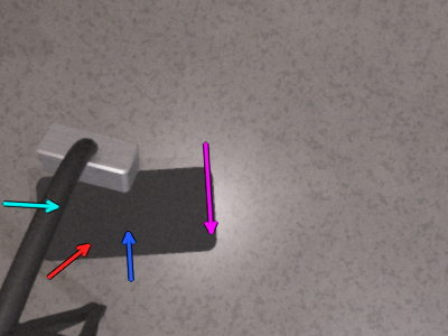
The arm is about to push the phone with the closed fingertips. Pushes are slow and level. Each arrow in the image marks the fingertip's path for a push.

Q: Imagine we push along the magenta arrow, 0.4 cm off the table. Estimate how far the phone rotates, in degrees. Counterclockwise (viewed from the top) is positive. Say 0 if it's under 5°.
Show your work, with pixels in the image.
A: The push goes from (205, 144) to (211, 231).
In the image, it goes mostly down.
The center of mass is at (127, 213).
The push's line passes right of the center of mass.
Pushing down, right of the center of mass, turns it clockwise.
Answer: -30
